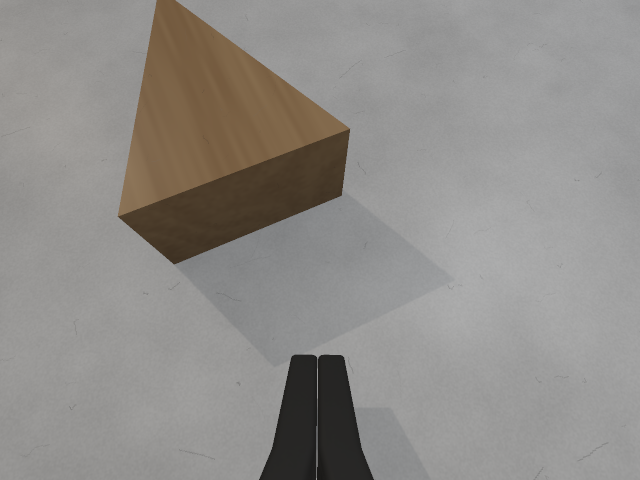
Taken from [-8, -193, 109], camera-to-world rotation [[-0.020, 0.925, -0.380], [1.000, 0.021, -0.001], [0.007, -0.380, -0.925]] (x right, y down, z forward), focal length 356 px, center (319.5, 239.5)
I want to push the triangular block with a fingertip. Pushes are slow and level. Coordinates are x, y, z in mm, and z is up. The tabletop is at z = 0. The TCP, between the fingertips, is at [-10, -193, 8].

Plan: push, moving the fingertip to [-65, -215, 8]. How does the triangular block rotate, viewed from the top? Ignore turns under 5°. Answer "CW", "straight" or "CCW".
straight

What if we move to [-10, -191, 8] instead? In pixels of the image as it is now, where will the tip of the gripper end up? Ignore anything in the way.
[324, 379]
